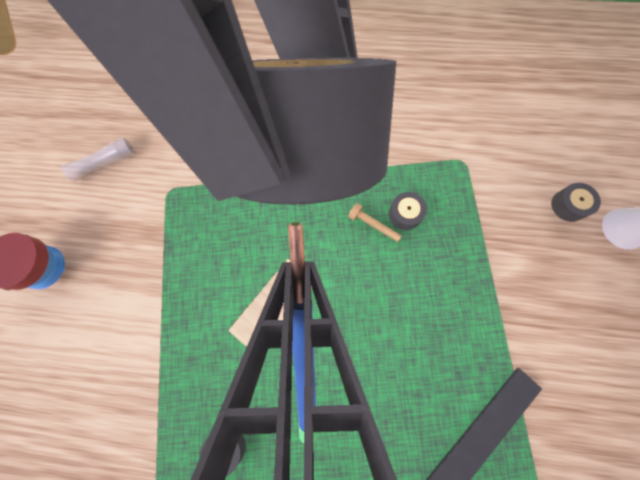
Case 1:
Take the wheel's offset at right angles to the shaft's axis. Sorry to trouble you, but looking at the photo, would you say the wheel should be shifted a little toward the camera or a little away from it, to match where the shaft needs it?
away

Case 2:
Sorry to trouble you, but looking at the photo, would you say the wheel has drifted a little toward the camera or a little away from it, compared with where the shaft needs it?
toward

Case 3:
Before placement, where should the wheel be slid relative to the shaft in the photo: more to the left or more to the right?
It should be slid more to the left.
